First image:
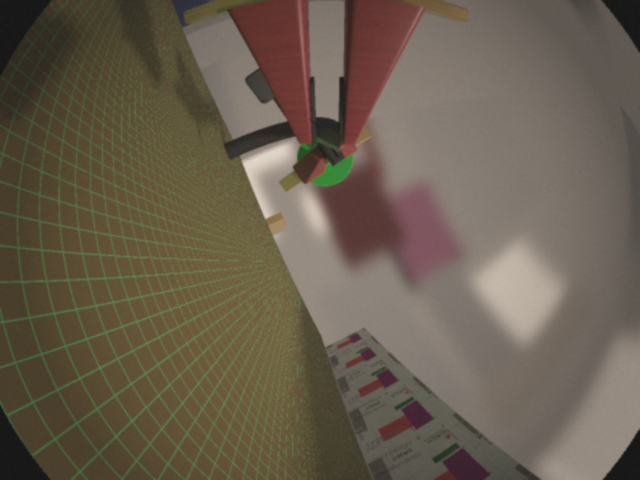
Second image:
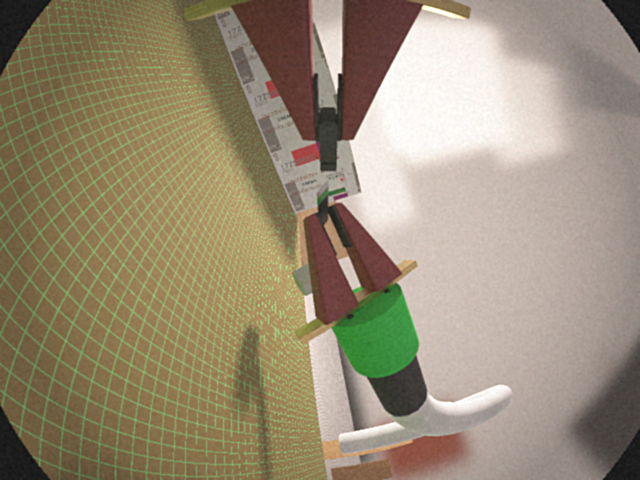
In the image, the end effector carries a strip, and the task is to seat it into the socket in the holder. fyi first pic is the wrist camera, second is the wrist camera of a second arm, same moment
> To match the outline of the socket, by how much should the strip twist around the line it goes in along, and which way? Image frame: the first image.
Clockwise, 28°.
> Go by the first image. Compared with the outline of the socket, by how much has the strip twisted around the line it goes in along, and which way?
Anticlockwise, 28°.
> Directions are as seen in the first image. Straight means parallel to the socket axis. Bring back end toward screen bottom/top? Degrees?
Toward screen bottom, 3°
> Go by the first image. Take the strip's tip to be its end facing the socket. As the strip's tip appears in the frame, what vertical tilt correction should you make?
Tip tilted up
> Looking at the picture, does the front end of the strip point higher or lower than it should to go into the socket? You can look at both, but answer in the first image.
lower
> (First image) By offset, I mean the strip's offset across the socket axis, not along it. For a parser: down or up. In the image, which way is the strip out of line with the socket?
down
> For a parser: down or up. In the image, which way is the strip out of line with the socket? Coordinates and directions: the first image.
down
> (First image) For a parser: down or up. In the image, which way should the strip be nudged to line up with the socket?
up
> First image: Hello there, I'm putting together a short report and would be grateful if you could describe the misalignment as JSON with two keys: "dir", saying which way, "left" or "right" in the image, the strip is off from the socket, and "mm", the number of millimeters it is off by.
{"dir": "left", "mm": 2.9}
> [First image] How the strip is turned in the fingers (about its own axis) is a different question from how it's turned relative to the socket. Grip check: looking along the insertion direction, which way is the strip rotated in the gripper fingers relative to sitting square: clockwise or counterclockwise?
Clockwise
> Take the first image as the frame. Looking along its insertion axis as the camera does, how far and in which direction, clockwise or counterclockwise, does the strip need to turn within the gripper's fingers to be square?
It needs to turn 29° counterclockwise in the fingers.
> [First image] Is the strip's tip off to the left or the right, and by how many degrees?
The right, 2°
